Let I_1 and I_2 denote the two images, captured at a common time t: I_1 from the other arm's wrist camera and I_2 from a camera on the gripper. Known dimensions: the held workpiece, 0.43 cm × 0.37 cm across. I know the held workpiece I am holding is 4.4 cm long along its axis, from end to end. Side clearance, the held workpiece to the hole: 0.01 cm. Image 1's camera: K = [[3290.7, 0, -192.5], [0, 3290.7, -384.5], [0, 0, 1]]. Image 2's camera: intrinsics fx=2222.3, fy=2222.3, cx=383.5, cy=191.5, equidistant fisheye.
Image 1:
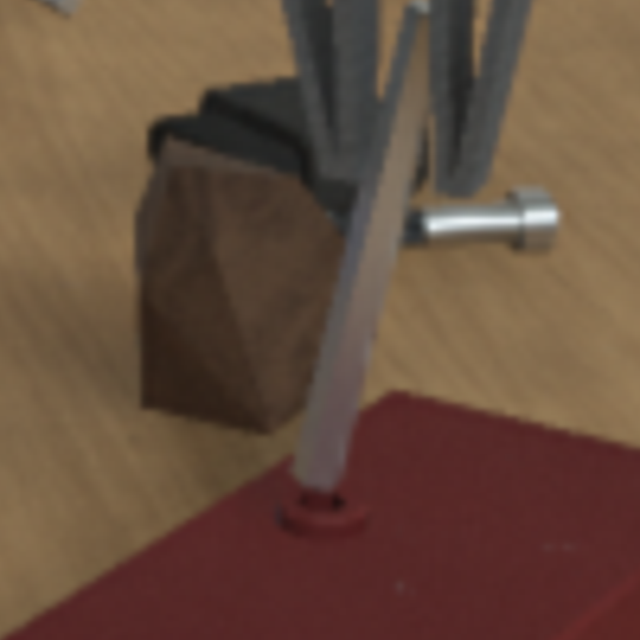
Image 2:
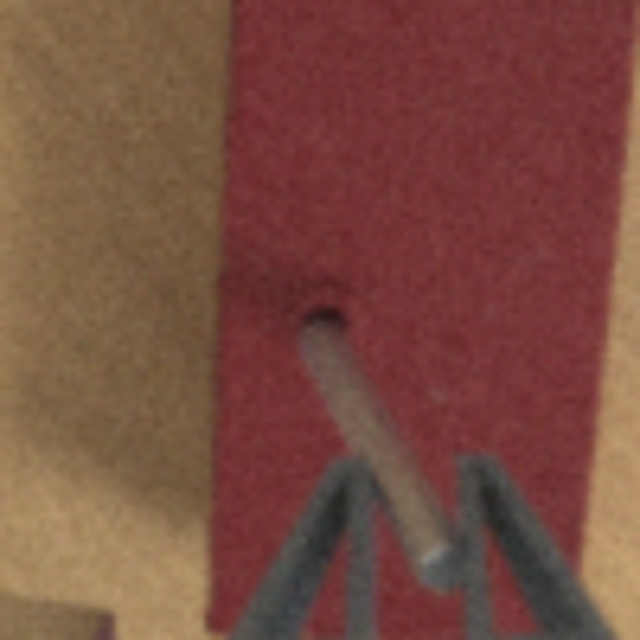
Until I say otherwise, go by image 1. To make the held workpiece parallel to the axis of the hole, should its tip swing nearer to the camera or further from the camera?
nearer
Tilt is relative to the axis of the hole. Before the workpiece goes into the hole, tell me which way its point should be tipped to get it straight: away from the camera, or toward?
Toward
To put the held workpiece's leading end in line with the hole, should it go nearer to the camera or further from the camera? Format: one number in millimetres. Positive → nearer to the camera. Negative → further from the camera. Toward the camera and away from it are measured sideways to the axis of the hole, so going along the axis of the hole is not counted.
0
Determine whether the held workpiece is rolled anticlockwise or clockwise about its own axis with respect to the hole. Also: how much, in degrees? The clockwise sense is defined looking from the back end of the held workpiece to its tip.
Unclear from this view: probably between 16 deg clockwise and 18 deg anticlockwise. A closer look or another angle would help.
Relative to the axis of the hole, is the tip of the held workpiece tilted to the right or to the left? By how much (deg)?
left, 12 deg
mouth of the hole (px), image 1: (321, 502)
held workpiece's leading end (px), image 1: (314, 479)
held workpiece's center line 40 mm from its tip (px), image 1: (419, 54)
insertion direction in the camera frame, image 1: [0.01, 0.99, 0.13]
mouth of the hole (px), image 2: (325, 326)
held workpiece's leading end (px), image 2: (320, 339)
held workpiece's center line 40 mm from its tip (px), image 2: (432, 544)
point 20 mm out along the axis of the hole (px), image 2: (321, 417)
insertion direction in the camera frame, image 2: [0.00, -0.32, 0.95]
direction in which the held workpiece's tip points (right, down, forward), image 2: [-0.24, -0.33, 0.92]
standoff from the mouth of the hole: 2 mm
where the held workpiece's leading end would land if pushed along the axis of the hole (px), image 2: (320, 330)
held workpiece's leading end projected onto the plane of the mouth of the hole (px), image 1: (314, 502)
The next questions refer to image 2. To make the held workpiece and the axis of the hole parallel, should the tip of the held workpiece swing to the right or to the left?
right
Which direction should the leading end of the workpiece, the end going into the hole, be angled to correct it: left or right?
right
